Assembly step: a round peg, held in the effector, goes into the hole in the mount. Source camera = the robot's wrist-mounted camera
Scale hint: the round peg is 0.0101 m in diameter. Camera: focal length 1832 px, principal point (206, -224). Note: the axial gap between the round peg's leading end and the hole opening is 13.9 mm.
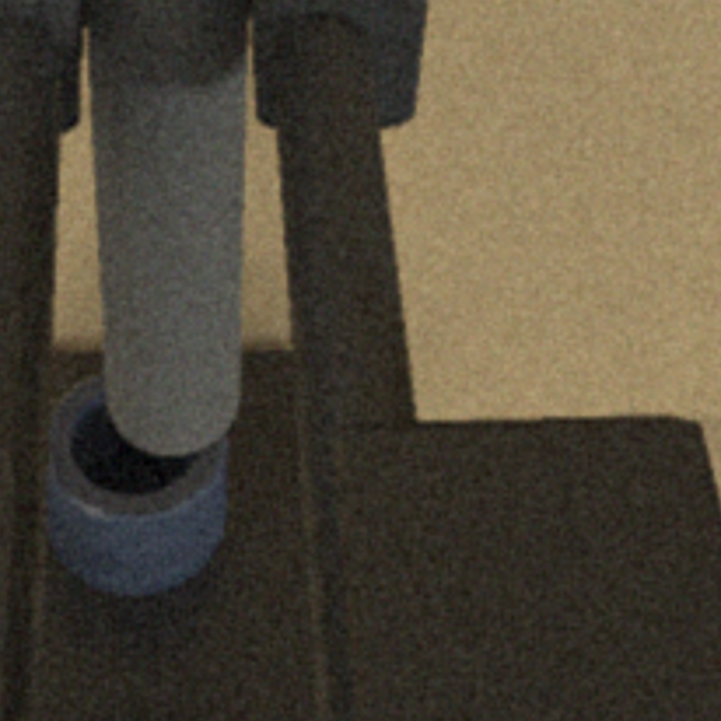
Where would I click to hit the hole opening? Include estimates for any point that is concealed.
(134, 438)
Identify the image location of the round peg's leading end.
(173, 393)
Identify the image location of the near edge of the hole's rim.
(134, 495)
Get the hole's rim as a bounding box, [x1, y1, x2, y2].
[69, 384, 200, 495]
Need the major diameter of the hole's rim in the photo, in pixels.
131 px
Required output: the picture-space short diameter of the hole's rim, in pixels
111 px
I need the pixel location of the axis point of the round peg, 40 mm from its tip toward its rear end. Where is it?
(167, 41)
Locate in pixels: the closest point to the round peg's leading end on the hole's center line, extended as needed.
(132, 326)
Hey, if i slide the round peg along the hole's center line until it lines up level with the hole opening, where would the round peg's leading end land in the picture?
(173, 505)
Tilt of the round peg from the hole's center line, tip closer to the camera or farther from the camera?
Farther
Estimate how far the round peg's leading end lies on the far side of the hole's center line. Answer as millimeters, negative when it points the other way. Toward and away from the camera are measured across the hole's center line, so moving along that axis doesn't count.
-6.5
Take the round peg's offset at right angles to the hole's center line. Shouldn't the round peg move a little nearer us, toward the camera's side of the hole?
No
